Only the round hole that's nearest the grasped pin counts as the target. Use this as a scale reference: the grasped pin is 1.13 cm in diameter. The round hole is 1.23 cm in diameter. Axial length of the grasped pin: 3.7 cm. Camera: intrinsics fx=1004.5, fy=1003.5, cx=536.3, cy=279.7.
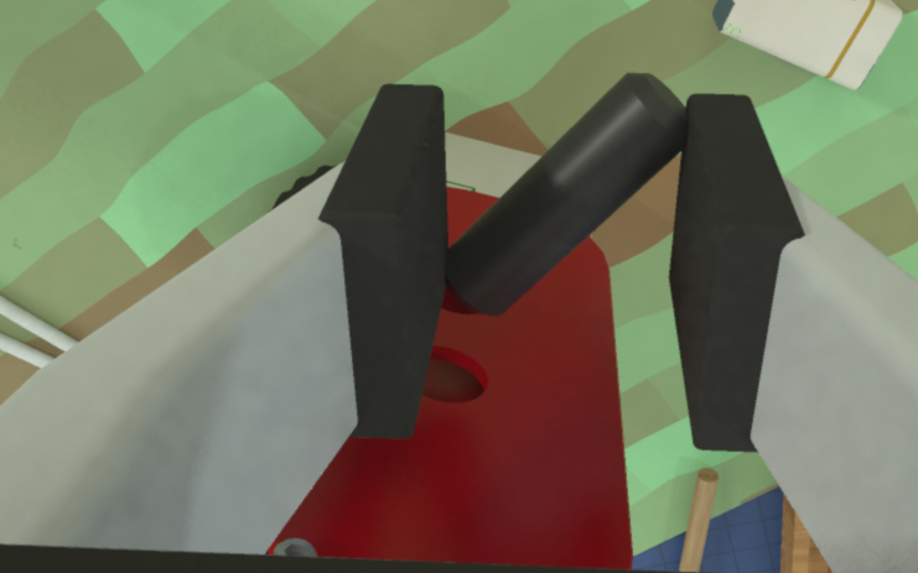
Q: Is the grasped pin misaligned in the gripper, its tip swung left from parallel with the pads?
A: yes
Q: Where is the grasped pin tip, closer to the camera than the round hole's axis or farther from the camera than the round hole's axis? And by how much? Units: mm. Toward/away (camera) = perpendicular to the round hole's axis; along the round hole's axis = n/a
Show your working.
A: Tip at [466, 290], round hole at [444, 373]
Gap along the axis ≈ 12.0 mm
Pushed straight in, it lands at [447, 361]
Its miss has a component of 12.8 px farther from the camera
Scale that way ≈ 4.34 px/mm
Offset = 12.8 / 4.34 = 2.9 mm
So: farther, 2.9 mm
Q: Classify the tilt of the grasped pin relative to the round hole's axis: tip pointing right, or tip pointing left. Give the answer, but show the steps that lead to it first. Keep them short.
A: Tip at [466, 290]
30 mm back along its center line: [627, 137]
If it were straight, that would be at [522, 82]
The difference has a component of 116.7 px right
At about 8.34 px/mm, that's 116.7 / 8.34 = 14.0 mm
Its tail end leans asin(14.0 / 30) = 28° that way, so its tip points left
So: left
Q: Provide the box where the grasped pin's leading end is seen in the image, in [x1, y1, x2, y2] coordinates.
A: [443, 267, 488, 313]
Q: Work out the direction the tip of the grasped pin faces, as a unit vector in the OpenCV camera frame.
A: [-0.68, 0.62, 0.39]
